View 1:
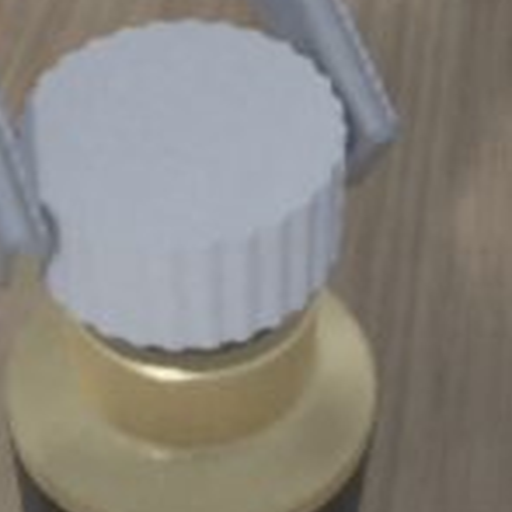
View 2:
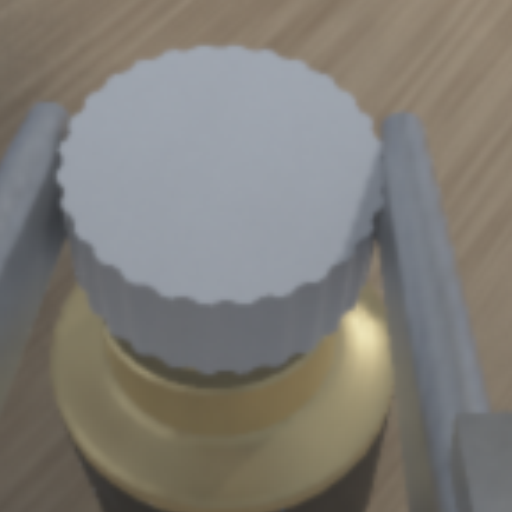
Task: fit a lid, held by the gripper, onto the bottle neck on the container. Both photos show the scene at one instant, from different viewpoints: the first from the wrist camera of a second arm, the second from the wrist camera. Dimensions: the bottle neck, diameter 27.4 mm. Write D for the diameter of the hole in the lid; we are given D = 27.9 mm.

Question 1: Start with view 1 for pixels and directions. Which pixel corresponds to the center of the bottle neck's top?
(191,274)
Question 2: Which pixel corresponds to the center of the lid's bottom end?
(185,228)
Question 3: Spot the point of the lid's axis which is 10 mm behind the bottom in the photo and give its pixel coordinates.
(181,157)
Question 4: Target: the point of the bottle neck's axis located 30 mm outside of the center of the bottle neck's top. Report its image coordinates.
(191,54)
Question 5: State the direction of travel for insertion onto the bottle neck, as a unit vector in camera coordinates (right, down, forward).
[0.03, 0.68, 0.73]
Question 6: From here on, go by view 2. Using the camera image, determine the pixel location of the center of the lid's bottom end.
(221,242)
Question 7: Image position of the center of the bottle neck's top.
(215,284)
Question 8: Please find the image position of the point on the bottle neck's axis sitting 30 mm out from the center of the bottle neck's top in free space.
(201,116)
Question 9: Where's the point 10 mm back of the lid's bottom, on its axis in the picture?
(221,188)
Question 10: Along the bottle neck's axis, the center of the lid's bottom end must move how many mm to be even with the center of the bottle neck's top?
8.0 mm
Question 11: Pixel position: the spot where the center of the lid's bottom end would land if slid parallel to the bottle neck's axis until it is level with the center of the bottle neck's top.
(224,280)
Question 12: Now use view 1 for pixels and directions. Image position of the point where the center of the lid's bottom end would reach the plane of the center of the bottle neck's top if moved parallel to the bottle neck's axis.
(185,280)
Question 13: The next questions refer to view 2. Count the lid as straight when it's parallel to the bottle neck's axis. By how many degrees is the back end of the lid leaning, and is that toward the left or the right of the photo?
2°, toward the right.
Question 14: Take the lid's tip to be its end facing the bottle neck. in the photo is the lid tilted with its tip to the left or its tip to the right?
left
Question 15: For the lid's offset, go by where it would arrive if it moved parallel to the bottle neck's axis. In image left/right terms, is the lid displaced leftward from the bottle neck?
No
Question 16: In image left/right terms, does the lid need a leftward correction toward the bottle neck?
Yes
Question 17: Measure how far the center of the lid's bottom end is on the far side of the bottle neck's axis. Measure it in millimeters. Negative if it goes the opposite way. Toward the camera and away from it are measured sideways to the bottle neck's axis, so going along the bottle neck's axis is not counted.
0.4
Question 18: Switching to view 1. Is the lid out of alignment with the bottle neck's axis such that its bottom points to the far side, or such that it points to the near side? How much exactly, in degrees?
far side, 1°
